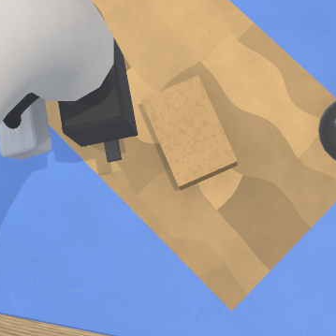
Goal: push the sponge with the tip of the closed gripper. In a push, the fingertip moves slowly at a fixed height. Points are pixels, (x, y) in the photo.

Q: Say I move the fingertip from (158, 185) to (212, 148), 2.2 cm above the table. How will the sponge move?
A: It slides, and turns counterclockwise by about 40° (seen from above).
